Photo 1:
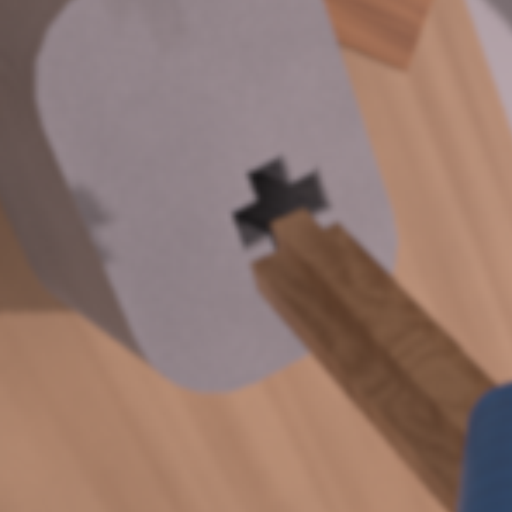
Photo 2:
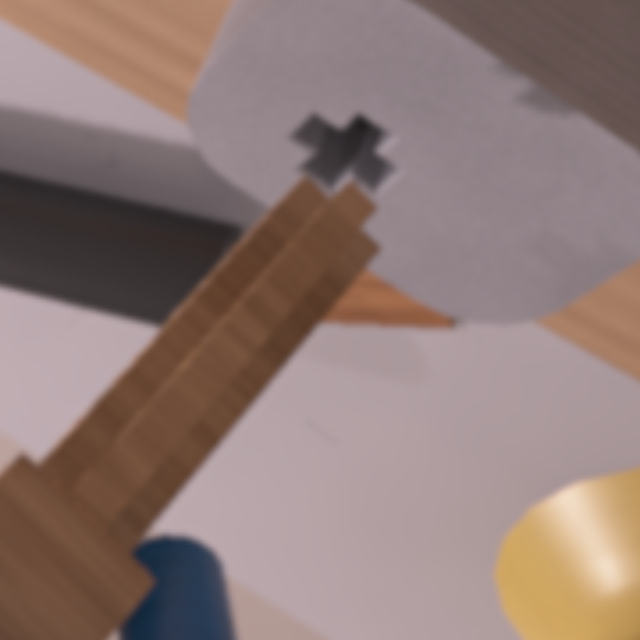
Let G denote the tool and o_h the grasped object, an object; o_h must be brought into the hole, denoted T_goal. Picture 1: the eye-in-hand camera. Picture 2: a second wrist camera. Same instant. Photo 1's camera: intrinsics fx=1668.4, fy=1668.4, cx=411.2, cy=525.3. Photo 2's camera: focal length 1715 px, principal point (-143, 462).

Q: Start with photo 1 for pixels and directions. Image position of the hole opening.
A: (280, 210)
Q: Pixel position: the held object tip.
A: (296, 255)
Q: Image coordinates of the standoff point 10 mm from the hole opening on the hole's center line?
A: (315, 225)
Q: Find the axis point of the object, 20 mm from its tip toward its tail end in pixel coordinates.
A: (377, 343)
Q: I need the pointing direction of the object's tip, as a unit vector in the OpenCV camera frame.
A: [-0.48, -0.58, 0.65]
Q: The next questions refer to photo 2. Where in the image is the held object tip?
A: (333, 220)
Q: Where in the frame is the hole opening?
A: (345, 154)
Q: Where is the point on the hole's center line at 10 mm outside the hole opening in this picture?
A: (321, 215)
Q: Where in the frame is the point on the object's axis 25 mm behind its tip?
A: (225, 343)
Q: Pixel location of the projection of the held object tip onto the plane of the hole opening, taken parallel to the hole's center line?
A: (368, 129)
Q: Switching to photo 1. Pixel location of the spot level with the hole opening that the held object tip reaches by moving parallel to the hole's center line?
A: (246, 230)
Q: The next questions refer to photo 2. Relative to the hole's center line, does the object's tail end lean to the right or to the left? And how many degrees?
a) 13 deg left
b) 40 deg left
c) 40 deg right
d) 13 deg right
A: a
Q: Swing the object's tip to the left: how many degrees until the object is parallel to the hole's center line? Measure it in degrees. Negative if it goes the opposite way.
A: +13
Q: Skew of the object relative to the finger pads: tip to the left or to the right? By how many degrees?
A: 21 deg right
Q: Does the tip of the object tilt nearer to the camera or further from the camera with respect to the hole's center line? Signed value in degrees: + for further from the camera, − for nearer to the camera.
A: +10
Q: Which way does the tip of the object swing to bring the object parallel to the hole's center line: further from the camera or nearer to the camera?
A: Nearer
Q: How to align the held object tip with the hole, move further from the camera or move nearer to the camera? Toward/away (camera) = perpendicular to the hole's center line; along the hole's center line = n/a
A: Further
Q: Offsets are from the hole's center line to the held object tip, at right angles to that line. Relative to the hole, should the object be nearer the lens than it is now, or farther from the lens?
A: Farther
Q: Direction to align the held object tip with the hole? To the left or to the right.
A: Left
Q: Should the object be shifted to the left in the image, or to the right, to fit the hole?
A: It should be shifted to the left.
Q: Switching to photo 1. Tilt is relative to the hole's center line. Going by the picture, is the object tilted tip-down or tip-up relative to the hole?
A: tip-up
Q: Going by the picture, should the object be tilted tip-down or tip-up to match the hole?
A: tip-down
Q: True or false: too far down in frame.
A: True
